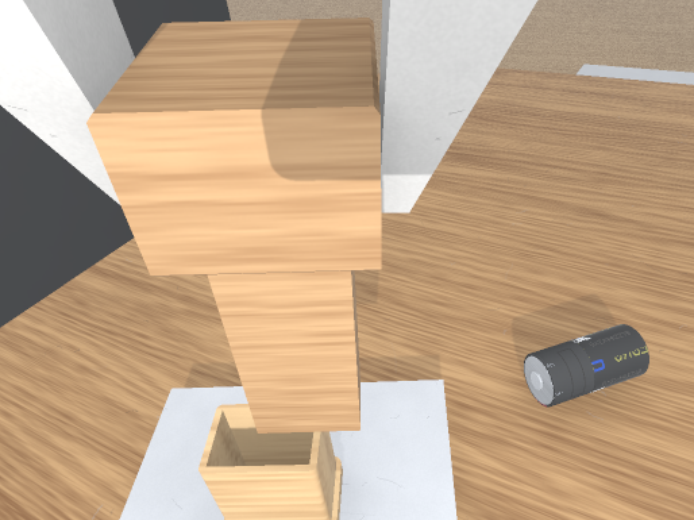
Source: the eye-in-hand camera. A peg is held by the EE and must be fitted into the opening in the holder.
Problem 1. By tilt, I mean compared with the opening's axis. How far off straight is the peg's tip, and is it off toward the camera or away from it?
4°, away from the camera
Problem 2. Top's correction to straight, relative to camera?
4° away from the camera.
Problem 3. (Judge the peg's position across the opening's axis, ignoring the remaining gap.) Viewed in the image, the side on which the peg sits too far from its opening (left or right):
Right
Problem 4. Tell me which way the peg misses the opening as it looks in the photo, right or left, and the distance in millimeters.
Right, 18.1 millimeters
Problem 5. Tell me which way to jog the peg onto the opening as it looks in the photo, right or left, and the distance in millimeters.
Left, 18.1 millimeters
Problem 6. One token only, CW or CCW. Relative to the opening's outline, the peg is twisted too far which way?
CCW
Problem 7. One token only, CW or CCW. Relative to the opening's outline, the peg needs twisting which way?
CW
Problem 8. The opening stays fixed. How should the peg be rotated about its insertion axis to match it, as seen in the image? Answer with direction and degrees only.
clockwise 3 degrees
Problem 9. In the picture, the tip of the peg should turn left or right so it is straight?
right
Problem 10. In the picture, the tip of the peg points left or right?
left
